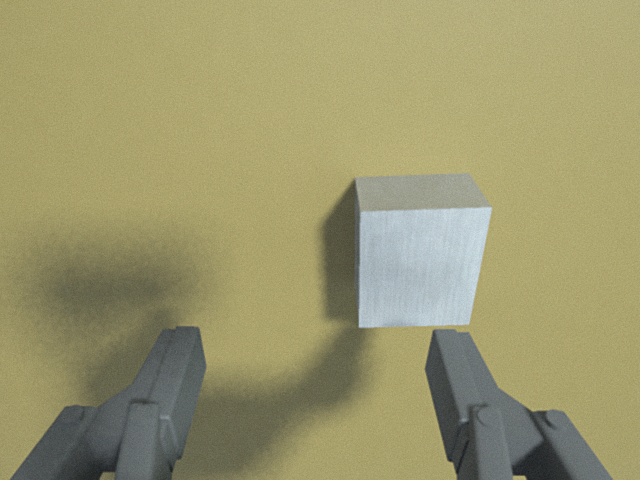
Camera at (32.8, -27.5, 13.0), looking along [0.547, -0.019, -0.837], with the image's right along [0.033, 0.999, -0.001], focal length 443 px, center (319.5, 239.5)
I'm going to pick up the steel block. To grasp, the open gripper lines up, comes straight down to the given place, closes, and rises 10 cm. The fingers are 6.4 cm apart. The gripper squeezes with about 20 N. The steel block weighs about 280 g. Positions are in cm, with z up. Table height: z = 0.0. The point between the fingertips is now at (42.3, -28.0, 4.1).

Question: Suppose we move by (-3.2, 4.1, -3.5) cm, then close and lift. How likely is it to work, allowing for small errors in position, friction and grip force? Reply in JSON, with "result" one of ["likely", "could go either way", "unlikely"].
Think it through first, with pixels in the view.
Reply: Open fingertips: (341, 185) and (547, 187)
Their height above the table: 0.6 cm
Way in: clear.
The fingers overlap it by 1.7 cm from their tips.
Width at the pads: 3.6 cm
Once gripped, the pads press on it head-on.
Weight: about 280 g
Center of mass: (412, 251), 2.0 cm horizontally from the middle of where it's gripped
The pads can hold that.
Answer: {"result": "likely"}
